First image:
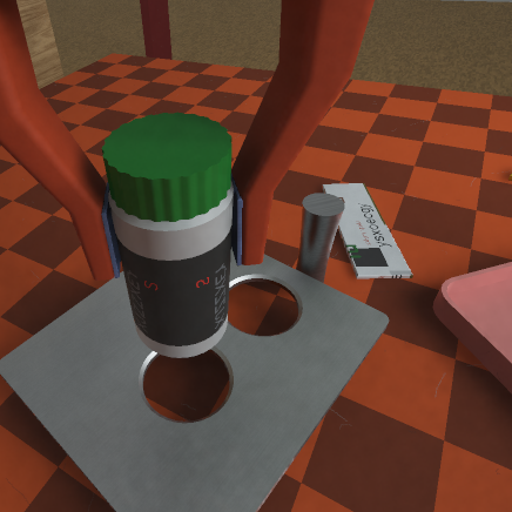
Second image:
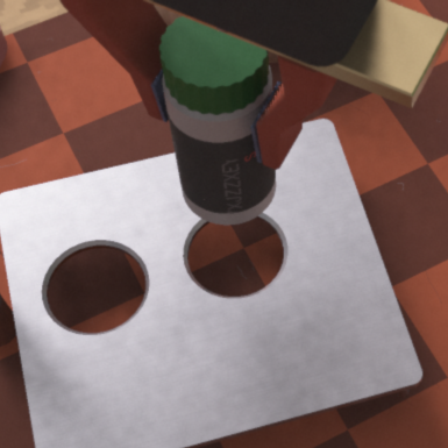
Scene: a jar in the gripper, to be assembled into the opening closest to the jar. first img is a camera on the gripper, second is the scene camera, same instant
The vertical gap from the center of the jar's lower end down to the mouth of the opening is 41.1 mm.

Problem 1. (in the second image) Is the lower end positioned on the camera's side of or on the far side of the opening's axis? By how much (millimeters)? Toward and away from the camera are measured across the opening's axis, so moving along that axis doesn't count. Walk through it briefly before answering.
The second image: lower end at (229, 188), opening at (235, 251)
The first image: lower end at (181, 320), opening at (185, 377)
Let g be the gap along the axis, d the offset away from the second image's camera, and s the offset to the right in the second image
s ≈ 1.2 mm
In the second image it looks 22.2 mm out along the axis: 0.49 g + 0.87 d = 22.2
In the first image it looks 19.5 mm out along the axis: 0.53 g - 0.69 d - 0.49 s = 19.5
Solving: g = 41.0 mm, d = 2.4 mm
=> far side, 2.4 mm

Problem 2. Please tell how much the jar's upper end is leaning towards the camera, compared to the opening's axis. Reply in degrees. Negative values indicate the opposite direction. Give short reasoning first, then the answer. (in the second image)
If it were straight, the jar would be seen about 33° from end-on
It's seen about 35° from end-on
Its upper end leans 35 - 33 = 2° away from the camera, so its lower end points towards the camera
=> -2

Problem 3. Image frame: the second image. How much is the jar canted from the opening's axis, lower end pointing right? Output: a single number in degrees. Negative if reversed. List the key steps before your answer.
Lower end at (229, 188)
50 mm back along its center line: (219, 95)
If it were straight, that would be at (216, 101)
The difference has a component of 3.4 px right
At about 3.26 px/mm, that's 3.4 / 3.26 = 1.0 mm
Its upper end leans asin(1.0 / 50) = 1° that way, so its lower end points left
=> -1
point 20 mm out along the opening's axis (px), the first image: (182, 349)
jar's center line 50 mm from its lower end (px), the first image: (172, 211)
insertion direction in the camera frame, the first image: [0.08, 0.75, 0.65]
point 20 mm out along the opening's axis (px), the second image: (231, 225)
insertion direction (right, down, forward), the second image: [-0.01, 0.46, 0.89]
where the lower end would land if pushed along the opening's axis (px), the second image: (237, 245)
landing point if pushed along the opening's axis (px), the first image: (187, 382)
